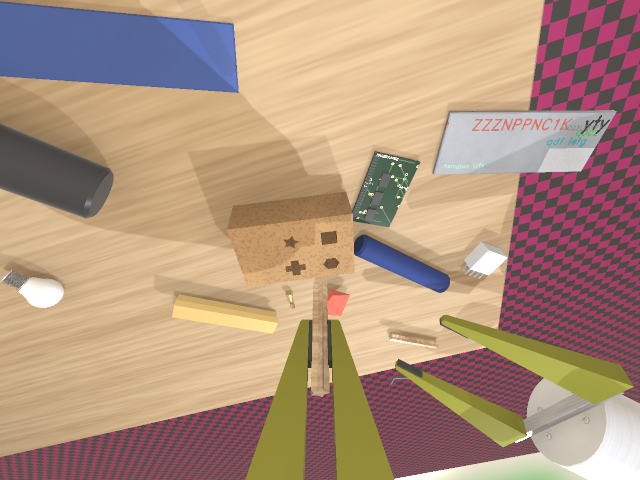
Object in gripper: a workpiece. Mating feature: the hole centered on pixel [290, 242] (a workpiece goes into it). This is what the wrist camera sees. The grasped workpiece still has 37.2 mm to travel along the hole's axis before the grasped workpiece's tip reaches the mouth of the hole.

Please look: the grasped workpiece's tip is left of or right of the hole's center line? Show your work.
Leading end at [319, 285], hole at [290, 242]
Gap along the axis ≈ 37.2 mm
Pushed straight in, it lands at [314, 242]
Its miss has a component of 24.2 px right
Scale that way ≈ 1.55 px/mm
Offset = 24.2 / 1.55 = 15.6 mm
=> right
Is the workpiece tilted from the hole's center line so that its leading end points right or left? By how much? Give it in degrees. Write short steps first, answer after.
Leading end at [319, 285]
50 mm back along its center line: [319, 372]
If it were straight, that would be at [329, 371]
The difference has a component of 9.6 px left
At about 2.33 px/mm, that's 9.6 / 2.33 = 4.1 mm
Its rear end leans asin(4.1 / 50) = 5° that way, so its leading end points right
=> 5 deg right
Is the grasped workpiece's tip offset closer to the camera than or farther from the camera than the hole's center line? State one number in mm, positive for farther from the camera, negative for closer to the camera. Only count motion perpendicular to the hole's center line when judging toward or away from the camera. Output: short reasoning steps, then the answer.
Leading end at [319, 285], hole at [290, 242]
Gap along the axis ≈ 37.2 mm
Pushed straight in, it lands at [314, 242]
Its miss has a component of 1.5 px farther from the camera
Scale that way ≈ 1.2 px/mm
Offset = 1.5 / 1.2 = 1.2 mm
=> 1.2
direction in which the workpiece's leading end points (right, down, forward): [0.00, -0.63, 0.77]
